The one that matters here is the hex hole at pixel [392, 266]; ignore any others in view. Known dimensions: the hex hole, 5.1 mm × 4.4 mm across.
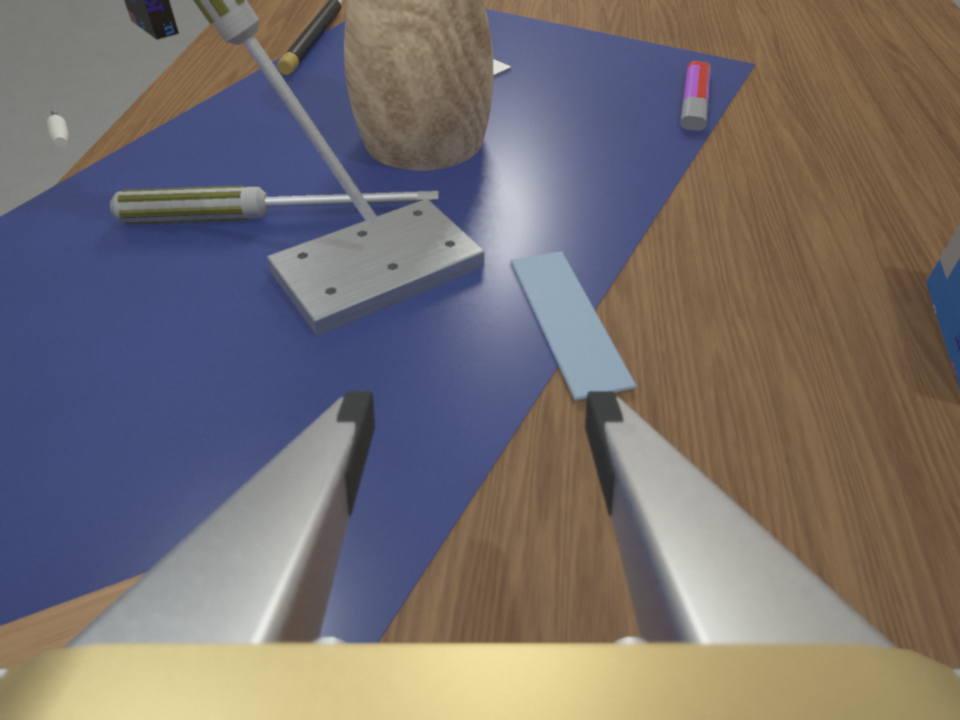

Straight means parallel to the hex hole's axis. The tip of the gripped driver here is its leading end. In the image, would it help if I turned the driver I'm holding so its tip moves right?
No
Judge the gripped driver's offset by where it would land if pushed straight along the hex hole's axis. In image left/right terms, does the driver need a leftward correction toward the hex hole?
No
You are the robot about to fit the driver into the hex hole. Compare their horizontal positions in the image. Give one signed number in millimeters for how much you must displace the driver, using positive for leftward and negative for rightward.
-6 mm
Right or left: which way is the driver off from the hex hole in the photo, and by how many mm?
Left, 6 mm
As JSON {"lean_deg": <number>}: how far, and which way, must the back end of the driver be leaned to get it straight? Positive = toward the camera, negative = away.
{"lean_deg": 14}
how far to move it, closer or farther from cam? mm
closer, 11 mm
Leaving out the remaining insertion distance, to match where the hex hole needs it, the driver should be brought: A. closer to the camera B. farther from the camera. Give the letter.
A
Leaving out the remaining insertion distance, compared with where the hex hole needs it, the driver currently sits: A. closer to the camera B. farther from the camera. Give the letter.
B
